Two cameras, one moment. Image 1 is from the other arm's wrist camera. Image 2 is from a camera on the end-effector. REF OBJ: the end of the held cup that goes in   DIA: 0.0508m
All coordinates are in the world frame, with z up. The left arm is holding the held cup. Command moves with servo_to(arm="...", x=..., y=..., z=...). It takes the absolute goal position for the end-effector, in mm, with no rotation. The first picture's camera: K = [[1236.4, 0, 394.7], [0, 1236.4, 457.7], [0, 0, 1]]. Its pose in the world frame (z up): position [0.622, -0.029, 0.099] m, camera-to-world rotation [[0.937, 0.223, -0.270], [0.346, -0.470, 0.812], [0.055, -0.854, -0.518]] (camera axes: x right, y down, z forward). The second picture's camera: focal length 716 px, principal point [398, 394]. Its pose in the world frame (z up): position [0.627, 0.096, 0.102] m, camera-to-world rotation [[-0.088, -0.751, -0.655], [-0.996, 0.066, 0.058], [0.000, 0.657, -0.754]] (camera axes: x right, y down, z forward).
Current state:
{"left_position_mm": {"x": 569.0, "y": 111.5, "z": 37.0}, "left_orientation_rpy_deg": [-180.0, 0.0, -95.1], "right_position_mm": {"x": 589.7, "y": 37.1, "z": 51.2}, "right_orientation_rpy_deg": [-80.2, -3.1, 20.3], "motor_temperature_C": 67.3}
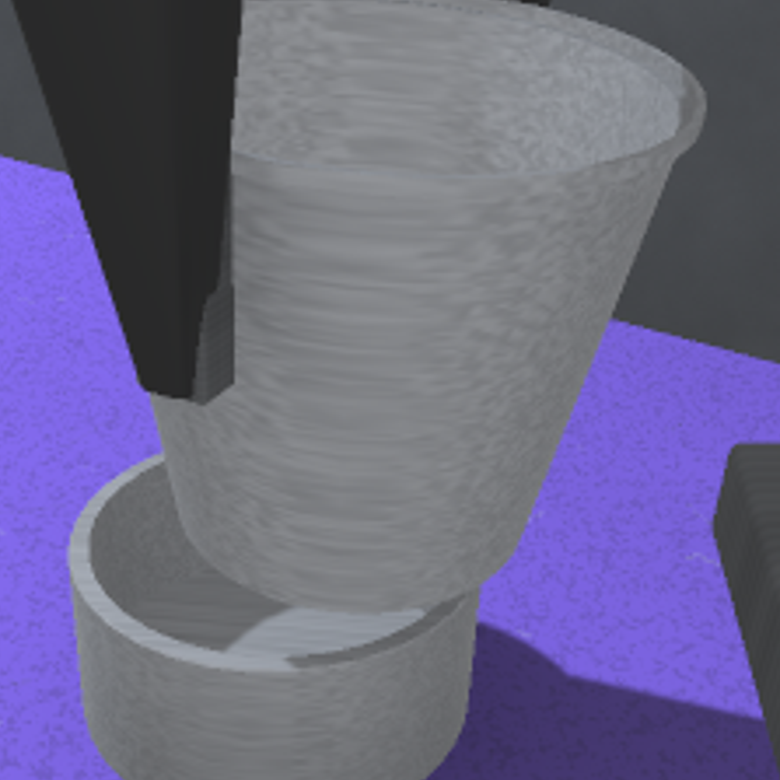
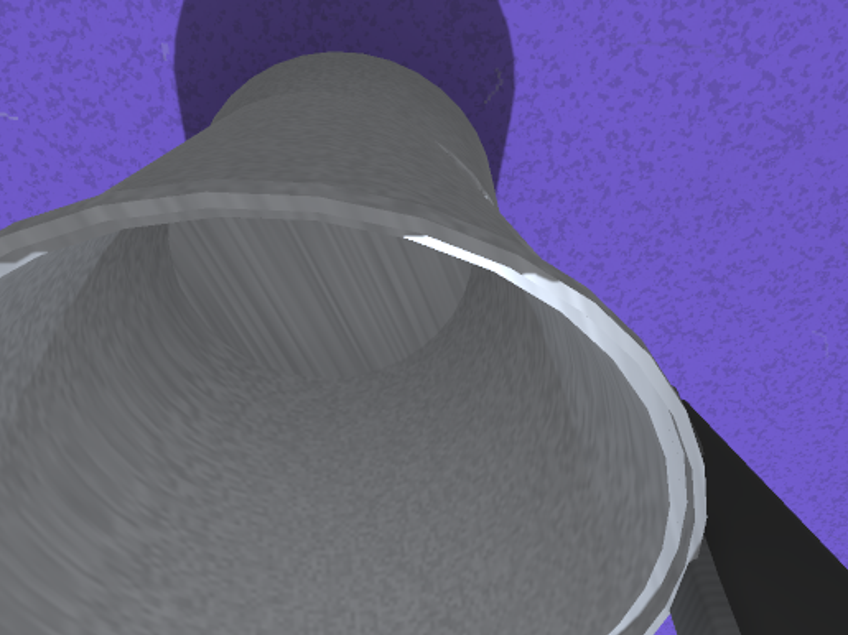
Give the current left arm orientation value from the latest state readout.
[-180.0, 0.0, -95.1]
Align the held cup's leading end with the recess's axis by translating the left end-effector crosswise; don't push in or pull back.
servo_to(arm="left", x=557.2, y=111.7, z=37.0)
